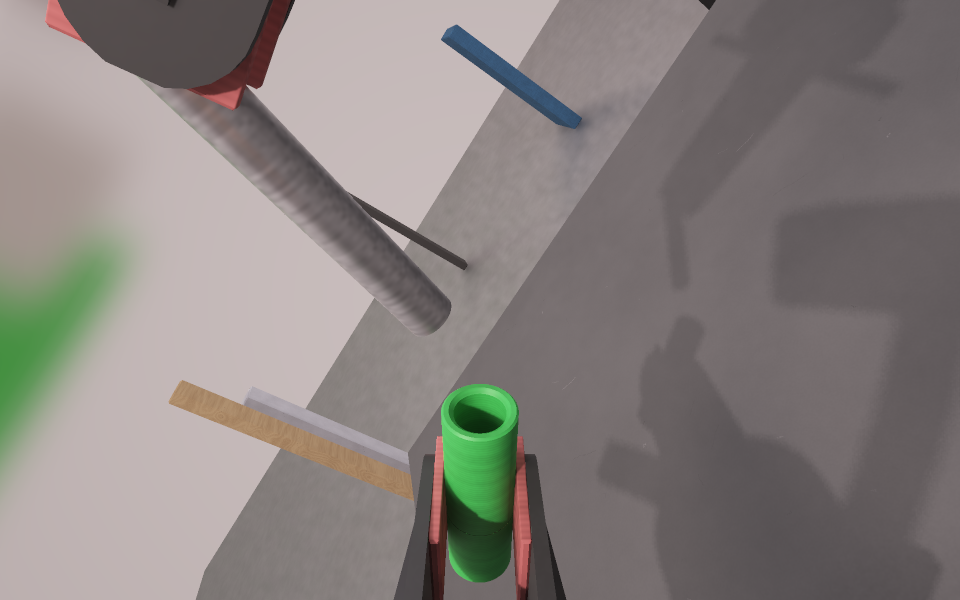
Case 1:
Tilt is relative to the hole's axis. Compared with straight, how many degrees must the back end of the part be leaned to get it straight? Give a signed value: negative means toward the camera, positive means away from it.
+7°
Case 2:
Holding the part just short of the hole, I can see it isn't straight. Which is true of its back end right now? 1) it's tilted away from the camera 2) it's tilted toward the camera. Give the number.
2
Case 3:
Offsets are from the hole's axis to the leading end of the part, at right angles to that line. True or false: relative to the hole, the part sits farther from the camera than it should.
True
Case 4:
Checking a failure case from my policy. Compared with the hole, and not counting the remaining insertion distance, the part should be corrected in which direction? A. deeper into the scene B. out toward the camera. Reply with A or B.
B
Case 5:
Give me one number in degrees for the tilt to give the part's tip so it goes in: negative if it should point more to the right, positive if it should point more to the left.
+33°
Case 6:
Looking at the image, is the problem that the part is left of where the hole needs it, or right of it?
It's left of it.
